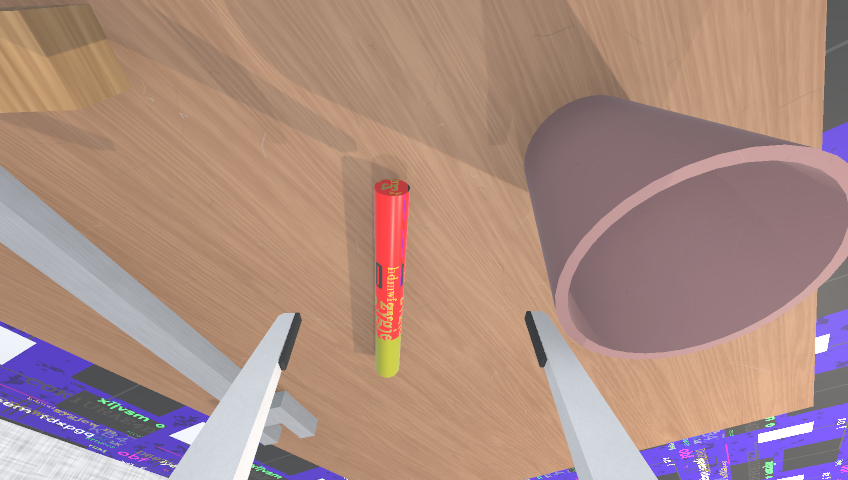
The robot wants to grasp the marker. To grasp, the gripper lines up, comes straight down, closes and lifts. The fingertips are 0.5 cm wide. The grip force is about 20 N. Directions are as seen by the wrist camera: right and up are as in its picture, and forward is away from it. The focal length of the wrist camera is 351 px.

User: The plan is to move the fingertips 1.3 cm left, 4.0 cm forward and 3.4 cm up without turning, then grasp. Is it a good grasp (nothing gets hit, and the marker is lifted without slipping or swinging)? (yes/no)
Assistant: yes

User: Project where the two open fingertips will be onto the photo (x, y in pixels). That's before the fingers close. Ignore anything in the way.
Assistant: [303, 229] and [475, 229]

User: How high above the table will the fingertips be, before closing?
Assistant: 0.7 cm
